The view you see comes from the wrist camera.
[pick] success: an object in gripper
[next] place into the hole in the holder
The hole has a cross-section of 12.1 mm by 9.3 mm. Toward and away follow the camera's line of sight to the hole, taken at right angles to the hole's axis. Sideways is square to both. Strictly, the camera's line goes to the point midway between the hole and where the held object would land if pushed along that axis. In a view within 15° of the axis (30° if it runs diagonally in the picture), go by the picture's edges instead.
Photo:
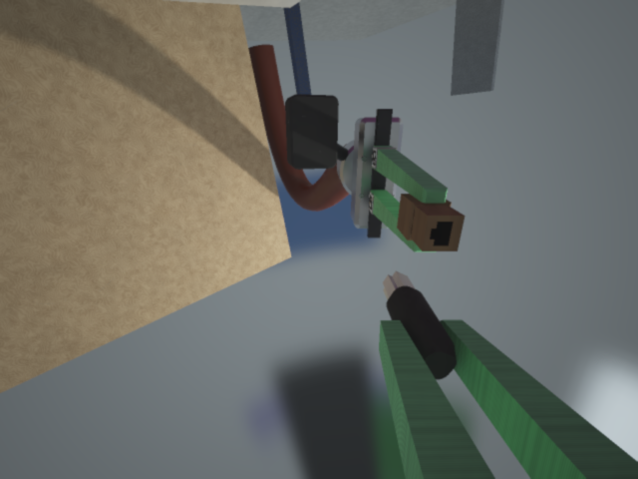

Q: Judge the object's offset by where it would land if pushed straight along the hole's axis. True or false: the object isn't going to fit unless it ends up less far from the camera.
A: True
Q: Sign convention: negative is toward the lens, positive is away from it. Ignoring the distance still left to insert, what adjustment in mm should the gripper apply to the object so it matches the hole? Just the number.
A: -6.2
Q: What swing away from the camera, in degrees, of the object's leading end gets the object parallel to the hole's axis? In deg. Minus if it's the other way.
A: 0
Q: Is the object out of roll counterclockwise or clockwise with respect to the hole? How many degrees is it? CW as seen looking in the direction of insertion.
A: 26 deg clockwise
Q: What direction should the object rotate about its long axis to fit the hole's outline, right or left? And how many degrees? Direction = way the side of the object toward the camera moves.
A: 26 deg left
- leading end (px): (394, 282)
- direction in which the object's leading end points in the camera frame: [-0.02, -0.38, 0.92]
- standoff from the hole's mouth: 1.5 mm
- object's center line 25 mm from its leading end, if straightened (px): (411, 315)
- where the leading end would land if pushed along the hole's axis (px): (394, 281)
